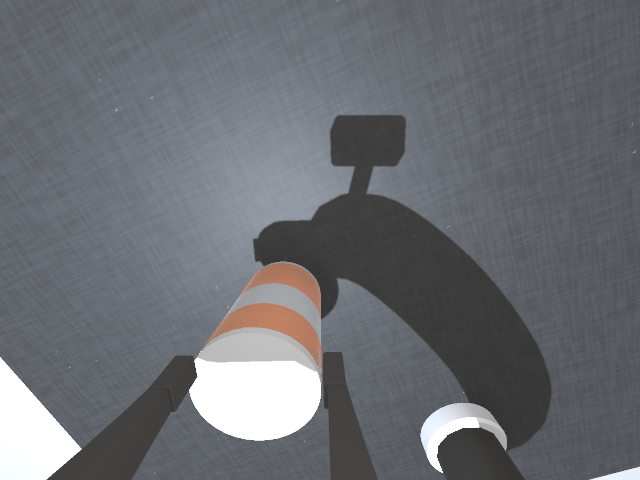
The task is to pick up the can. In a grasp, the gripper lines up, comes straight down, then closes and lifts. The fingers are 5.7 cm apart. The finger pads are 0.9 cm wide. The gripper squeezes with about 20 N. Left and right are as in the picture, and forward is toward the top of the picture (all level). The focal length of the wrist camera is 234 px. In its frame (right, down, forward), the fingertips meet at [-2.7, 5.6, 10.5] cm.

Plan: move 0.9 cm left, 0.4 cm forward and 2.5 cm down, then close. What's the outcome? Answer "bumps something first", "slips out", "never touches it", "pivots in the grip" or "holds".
slips out
